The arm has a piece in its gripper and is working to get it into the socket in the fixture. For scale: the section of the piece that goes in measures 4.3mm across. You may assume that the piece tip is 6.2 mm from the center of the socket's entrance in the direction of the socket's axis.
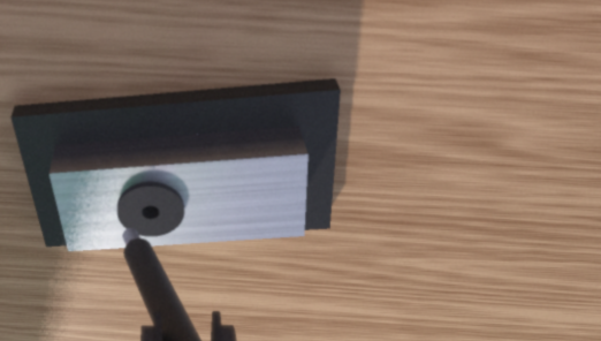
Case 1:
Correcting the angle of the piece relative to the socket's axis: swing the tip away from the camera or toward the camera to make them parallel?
Toward
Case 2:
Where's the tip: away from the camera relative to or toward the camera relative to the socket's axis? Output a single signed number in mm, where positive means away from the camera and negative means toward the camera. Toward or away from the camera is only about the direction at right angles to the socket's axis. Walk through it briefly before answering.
Tip at (129, 234), socket at (150, 212)
Gap along the axis ≈ 6.2 mm
Pushed straight in, it lands at (130, 218)
Its miss has a component of 6.8 px away from the camera
Scale that way ≈ 2.71 px/mm
Offset = 6.8 / 2.71 = 2.5 mm
=> 2.5
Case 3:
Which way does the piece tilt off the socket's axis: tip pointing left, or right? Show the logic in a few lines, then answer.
Tip at (129, 234)
30 mm back along its center line: (160, 298)
If it were straight, that would be at (125, 328)
The difference has a component of 33.8 px right
At about 4.44 px/mm, that's 33.8 / 4.44 = 7.6 mm
Its tail end leans asin(7.6 / 30) = 15° that way, so its tip points left
=> Left
